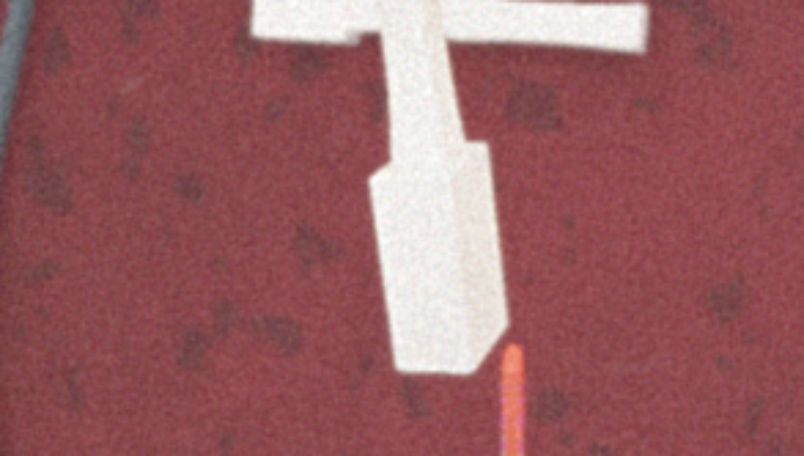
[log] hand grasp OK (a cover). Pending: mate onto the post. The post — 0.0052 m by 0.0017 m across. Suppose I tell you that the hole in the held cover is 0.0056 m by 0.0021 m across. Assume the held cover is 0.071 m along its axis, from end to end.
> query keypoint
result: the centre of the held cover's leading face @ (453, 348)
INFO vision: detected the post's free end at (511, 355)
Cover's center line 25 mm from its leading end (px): (419, 83)
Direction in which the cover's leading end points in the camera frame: [0.10, 0.95, 0.31]
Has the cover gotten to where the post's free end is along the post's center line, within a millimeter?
Yes
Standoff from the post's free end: 1 mm
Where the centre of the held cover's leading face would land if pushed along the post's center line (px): (454, 354)
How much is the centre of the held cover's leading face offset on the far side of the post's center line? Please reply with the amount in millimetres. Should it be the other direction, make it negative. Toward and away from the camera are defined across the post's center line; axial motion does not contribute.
0
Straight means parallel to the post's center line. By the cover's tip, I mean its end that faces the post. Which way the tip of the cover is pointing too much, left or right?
It points too much to the right.
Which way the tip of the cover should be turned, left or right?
It should be turned to the left.
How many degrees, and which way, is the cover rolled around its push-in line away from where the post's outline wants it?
14° clockwise.
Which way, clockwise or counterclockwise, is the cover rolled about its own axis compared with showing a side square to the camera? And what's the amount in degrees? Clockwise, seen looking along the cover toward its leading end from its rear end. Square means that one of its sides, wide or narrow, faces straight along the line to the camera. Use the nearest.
Clockwise, 22°
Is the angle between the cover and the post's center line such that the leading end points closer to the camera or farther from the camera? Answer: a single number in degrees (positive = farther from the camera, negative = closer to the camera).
-1
